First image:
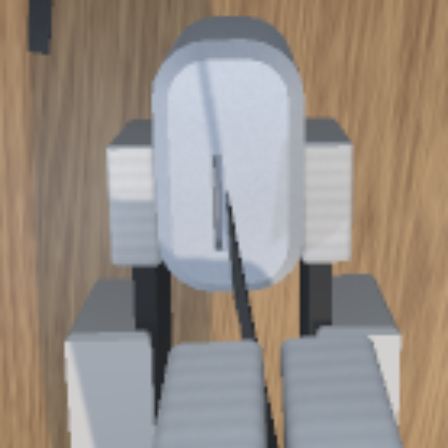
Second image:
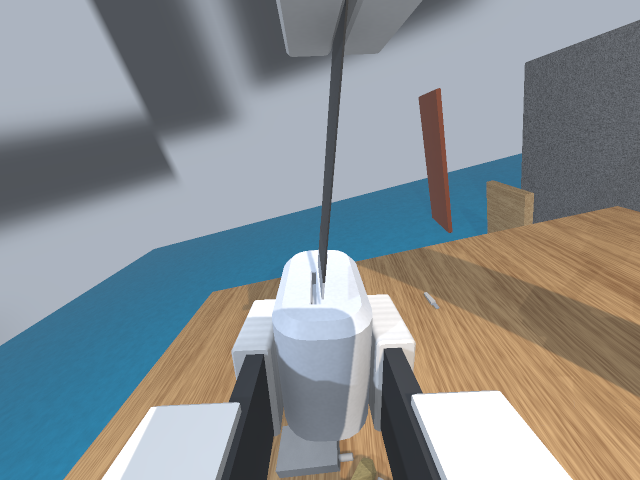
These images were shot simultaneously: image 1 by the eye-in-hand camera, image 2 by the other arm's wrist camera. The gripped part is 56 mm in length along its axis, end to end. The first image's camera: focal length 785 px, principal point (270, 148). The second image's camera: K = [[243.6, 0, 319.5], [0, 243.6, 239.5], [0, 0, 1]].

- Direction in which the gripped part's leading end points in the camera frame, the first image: [-0.13, -0.35, 0.93]
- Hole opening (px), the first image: (218, 204)
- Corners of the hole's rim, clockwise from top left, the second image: (311, 271), (316, 271), (316, 303), (311, 303)
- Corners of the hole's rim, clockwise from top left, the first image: (213, 156), (220, 156), (223, 249), (215, 249)
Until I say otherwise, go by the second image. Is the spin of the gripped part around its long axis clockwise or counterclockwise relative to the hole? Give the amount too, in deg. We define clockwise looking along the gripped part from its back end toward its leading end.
Counterclockwise, 2°
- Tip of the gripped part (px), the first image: (229, 235)
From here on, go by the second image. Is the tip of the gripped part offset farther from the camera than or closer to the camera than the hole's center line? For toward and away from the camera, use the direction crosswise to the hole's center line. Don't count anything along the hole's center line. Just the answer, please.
Closer
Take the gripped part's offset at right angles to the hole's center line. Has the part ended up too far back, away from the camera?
No
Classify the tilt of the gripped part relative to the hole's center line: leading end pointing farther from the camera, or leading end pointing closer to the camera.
Farther
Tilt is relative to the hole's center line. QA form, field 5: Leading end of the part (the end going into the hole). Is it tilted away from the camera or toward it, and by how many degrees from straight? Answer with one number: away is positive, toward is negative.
5°
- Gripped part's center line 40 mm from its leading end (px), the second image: (336, 58)
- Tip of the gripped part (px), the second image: (320, 279)
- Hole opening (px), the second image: (313, 285)
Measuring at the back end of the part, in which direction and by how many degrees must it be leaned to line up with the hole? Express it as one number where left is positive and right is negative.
+6°
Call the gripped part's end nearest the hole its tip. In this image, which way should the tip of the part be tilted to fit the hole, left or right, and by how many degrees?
Right, 6 degrees
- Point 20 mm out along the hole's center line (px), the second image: (309, 203)
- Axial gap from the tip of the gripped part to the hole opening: 4 mm
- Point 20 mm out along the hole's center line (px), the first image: (213, 260)
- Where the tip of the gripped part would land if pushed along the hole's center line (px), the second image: (321, 293)
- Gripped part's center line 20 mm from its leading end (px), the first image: (243, 312)
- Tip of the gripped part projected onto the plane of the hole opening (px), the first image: (230, 225)
